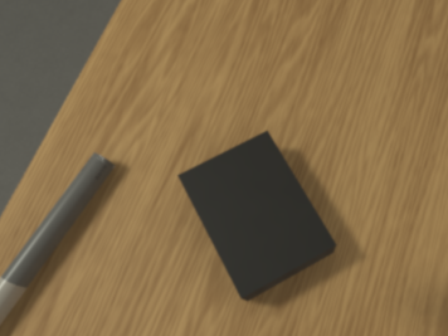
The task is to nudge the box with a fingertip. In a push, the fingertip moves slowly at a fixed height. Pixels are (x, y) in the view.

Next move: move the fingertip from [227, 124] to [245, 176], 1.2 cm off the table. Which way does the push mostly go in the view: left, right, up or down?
down

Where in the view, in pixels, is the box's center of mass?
[257, 215]

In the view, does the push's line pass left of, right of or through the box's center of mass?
Through it

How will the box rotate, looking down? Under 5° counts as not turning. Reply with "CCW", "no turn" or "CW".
no turn
